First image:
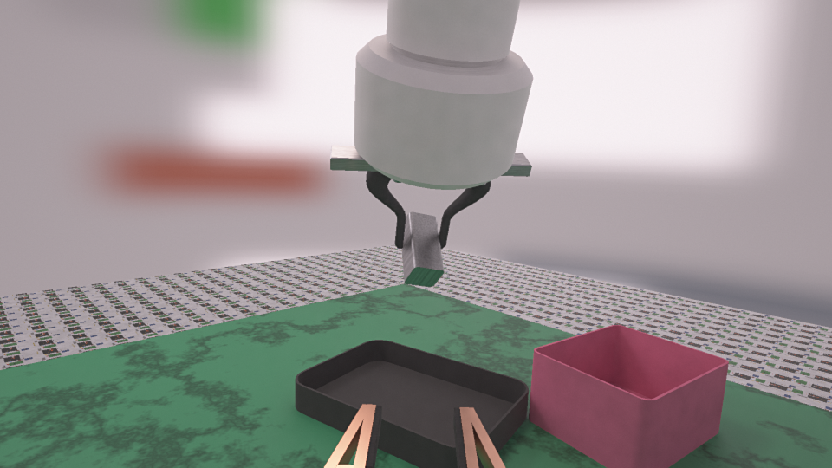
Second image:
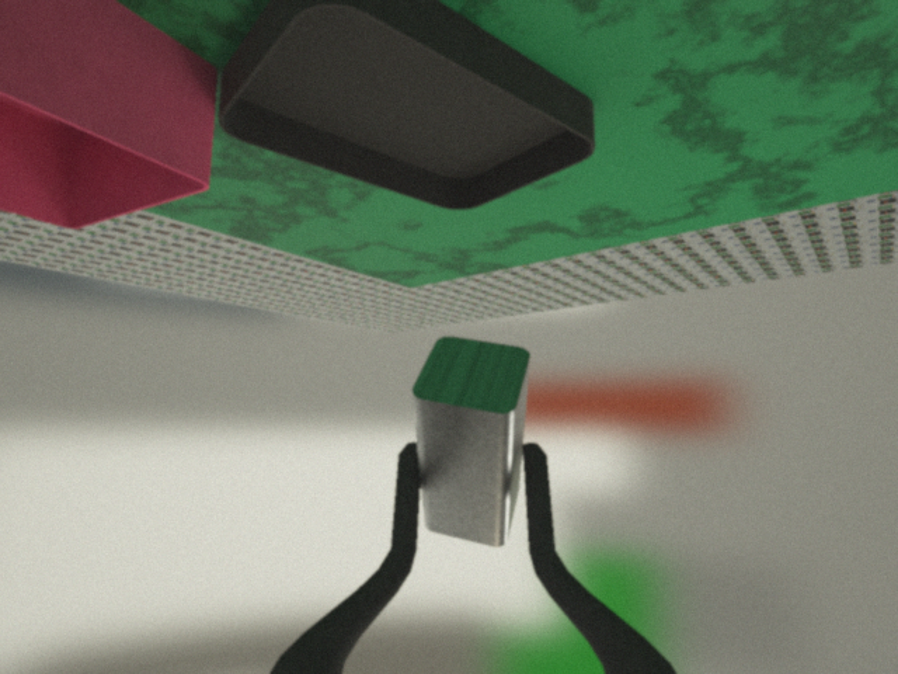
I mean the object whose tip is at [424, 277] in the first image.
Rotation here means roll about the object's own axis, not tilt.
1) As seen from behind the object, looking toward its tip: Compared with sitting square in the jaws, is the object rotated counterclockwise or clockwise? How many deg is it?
14° counterclockwise
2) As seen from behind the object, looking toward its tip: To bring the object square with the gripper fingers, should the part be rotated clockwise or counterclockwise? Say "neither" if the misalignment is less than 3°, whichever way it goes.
clockwise
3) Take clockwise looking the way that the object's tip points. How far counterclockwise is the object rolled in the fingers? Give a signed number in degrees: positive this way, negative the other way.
14
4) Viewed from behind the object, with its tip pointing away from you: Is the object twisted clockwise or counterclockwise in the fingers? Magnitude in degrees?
14° counterclockwise
